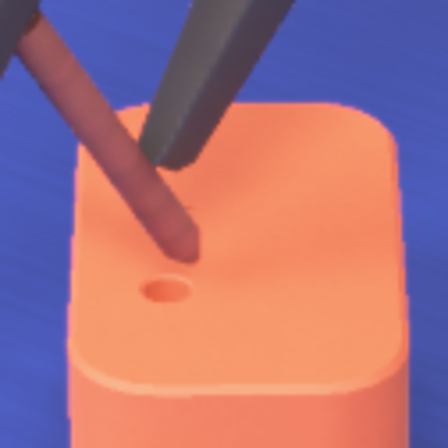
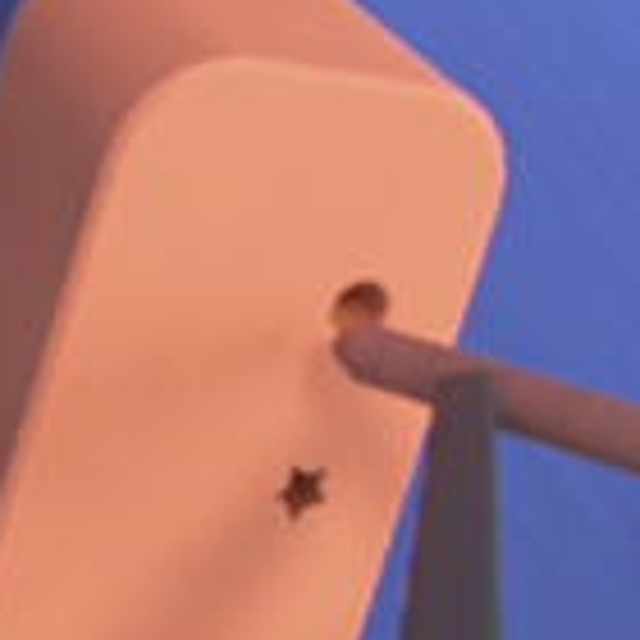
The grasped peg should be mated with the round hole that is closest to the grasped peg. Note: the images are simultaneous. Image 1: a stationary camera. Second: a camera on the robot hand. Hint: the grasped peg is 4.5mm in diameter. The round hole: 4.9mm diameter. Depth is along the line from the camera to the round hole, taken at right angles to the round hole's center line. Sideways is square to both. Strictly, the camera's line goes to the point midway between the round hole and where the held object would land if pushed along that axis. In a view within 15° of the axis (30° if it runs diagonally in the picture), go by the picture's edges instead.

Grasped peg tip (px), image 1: (193, 258)
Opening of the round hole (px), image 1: (166, 288)
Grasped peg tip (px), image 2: (337, 343)
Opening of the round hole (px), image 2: (360, 312)
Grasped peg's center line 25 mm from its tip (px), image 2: (630, 438)
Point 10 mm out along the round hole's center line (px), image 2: (417, 377)
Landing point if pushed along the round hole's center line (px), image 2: (323, 327)
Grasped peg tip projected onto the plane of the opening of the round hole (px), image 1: (194, 280)
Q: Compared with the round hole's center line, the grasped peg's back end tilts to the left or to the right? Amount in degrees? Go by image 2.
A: Right, 25 deg
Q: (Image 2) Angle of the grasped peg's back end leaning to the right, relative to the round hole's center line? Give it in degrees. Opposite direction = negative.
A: 25
